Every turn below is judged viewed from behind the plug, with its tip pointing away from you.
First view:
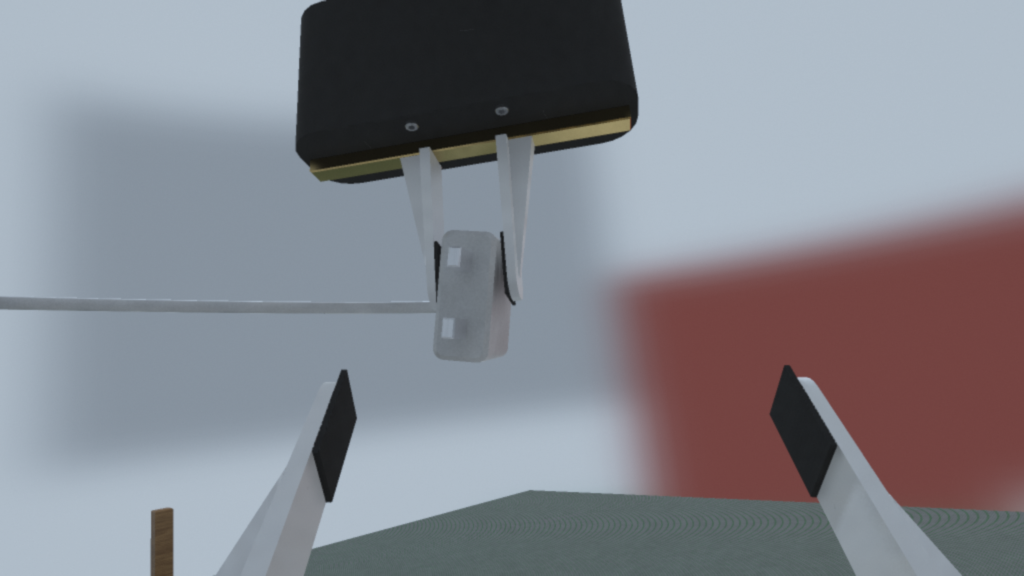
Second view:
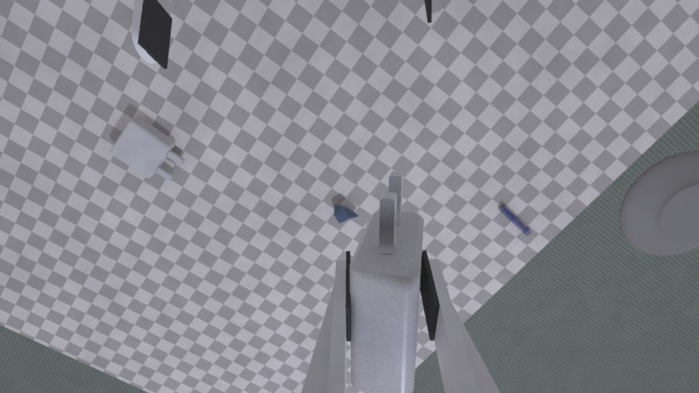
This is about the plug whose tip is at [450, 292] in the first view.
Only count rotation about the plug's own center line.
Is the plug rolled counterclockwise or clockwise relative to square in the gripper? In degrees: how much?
counterclockwise, 11.4°
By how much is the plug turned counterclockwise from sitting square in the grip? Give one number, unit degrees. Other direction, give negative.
11.4
